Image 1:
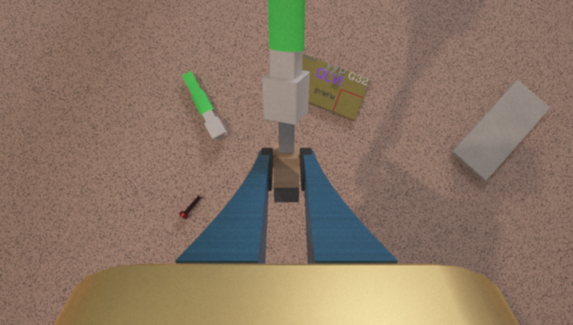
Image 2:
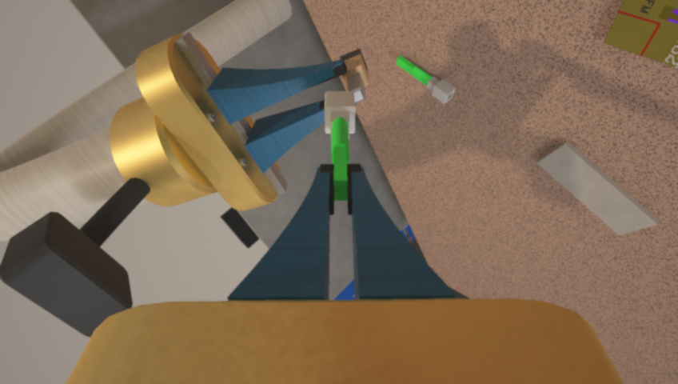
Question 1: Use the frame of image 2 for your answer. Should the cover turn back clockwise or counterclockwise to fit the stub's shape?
counterclockwise

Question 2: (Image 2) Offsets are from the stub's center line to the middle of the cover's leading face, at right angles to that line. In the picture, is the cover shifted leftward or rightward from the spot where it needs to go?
It's shifted leftward.

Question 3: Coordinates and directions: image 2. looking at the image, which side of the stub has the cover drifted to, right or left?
left

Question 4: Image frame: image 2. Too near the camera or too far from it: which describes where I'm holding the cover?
Too far from it.

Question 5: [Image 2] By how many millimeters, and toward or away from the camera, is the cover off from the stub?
3.3 mm away from the camera.

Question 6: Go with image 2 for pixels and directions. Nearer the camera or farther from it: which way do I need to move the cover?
Nearer the camera.
